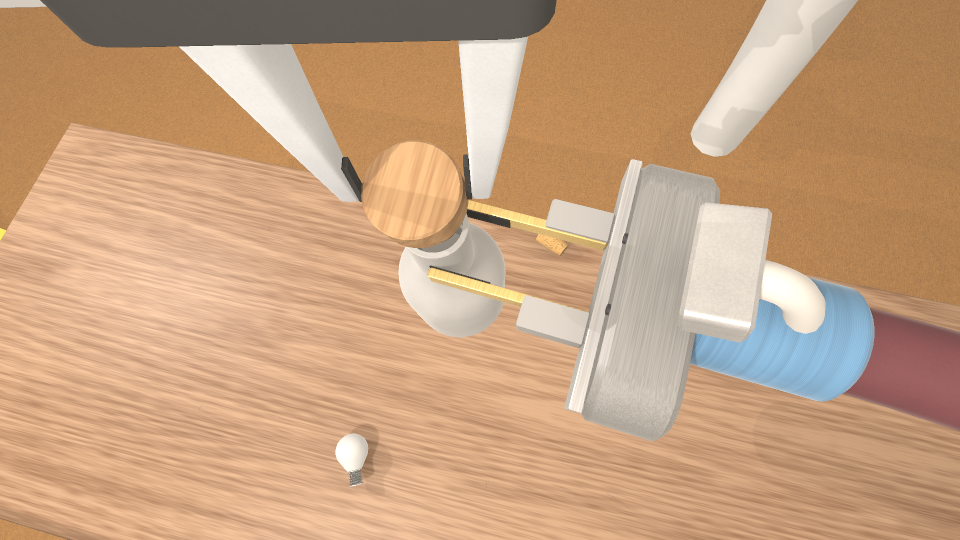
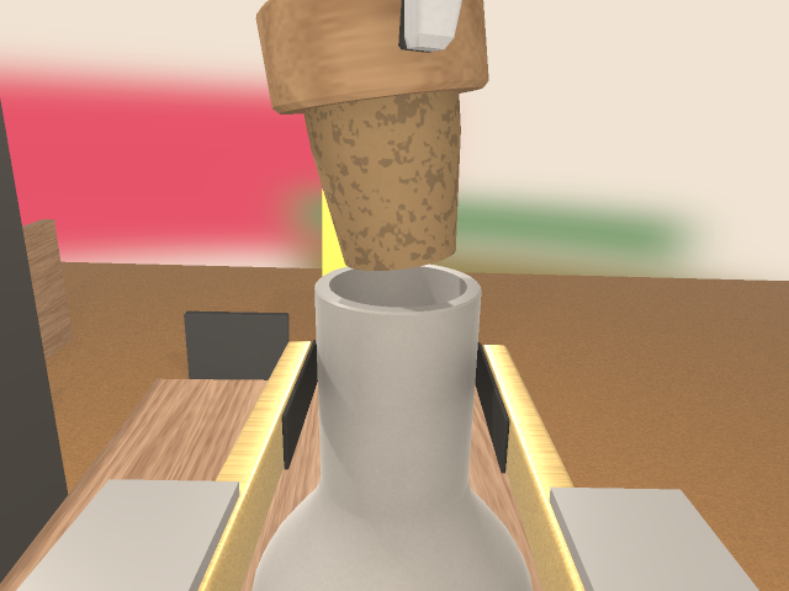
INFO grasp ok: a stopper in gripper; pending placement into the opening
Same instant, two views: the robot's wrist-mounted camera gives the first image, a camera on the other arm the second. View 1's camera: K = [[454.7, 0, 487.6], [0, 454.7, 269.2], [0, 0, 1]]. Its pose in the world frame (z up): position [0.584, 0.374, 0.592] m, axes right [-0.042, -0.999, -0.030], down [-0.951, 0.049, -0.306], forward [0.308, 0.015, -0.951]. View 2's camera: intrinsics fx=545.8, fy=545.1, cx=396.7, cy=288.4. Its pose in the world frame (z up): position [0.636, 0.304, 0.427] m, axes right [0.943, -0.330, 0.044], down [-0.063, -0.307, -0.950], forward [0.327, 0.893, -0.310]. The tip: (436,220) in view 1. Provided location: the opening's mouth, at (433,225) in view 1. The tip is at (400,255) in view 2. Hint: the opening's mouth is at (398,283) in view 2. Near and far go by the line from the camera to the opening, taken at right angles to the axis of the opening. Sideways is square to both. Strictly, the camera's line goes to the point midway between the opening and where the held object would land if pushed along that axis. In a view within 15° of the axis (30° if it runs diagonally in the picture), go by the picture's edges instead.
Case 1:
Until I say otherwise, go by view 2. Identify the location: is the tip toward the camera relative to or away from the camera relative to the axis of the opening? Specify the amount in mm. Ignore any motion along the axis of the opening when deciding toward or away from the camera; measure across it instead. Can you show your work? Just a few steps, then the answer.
View 2: tip at (400,255), opening at (398,283)
View 1: tip at (436,220), opening at (433,225)
Let g be the gap along the axis, d the offset away from view 2's camera, and s the offset to the right in view 2
s ≈ 0.3 mm
In view 2 it looks 5.5 mm out along the axis: 0.95 g + 0.31 d = 5.5
In view 1 it looks 1.7 mm across the axis (right is positive): -0.78 d + 0.63 s = 1.7
Solving: g = 6.4 mm, d = -1.9 mm
Final answer: Toward, 1.9 mm
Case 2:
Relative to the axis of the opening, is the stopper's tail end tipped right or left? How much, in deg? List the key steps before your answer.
Tip at (400,255)
30 mm back along its center line: (379,91)
If it were straight, that would be at (403,90)
The difference has a component of 23.4 px left
At about 5.67 px/mm, that's 23.4 / 5.67 = 4.1 mm
Its tail end leans asin(4.1 / 30) = 8° that way, so its tip points right
Final answer: Left, 8 degrees
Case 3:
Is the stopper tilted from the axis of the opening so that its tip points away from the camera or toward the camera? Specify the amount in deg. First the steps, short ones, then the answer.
If it were straight, the stopper would be seen about 75° from end-on
It's seen about 77° from end-on
Its tail end leans 77 - 75 = 2° away from the camera, so its tip points toward the camera
Final answer: Toward, 2 degrees
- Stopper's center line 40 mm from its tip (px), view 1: (414,192)
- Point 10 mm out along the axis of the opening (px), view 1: (430,217)
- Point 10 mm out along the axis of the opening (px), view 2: (399,234)
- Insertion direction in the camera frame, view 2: [-0.02, 0.95, 0.32]
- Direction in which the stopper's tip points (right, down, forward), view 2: [0.12, 0.95, 0.29]
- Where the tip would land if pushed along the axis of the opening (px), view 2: (399,286)
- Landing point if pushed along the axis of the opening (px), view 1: (438,225)
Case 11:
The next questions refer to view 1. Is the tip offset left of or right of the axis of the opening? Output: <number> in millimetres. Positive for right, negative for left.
+1.7
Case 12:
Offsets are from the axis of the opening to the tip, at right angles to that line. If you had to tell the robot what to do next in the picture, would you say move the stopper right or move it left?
I'd say move it left.
